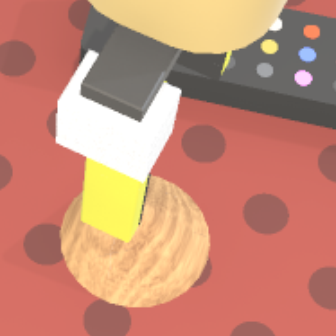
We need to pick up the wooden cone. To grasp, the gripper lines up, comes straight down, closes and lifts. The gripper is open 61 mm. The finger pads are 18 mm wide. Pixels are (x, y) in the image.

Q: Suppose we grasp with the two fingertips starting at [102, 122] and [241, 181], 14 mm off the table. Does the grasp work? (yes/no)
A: no
